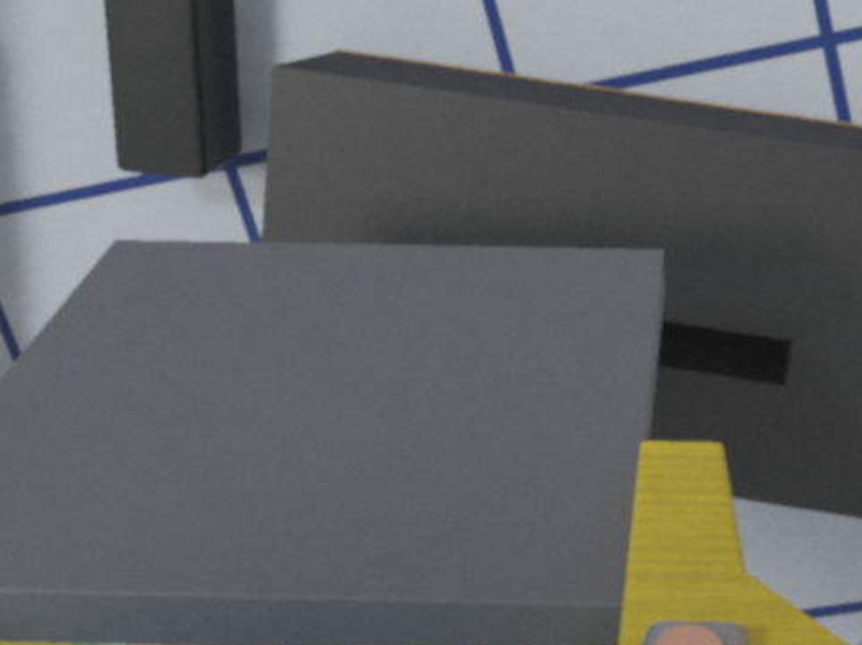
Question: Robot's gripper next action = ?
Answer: Swing the held object's tail end 2.8° left and 17.7° up in the image, pivoting on its leading end. Twist it 6.4° clockwise, as seen from its tail end. Shift the held object 12.8 mm right and 15.7 mm down in the image. Then slide it straight in.
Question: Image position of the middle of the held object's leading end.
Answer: x=391, y=265
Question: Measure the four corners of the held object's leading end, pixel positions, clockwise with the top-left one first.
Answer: x=116, y=238, x=663, y=248, x=664, y=292, x=126, y=282
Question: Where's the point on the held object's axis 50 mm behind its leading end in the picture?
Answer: x=232, y=621
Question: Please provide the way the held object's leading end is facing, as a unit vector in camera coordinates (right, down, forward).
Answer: [0.02, -0.48, 0.88]
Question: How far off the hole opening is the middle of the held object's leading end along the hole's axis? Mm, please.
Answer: 29.5 mm
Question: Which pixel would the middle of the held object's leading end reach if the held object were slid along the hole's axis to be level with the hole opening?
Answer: x=463, y=210
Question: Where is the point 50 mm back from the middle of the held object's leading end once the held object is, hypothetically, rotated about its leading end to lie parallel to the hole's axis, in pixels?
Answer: x=167, y=438
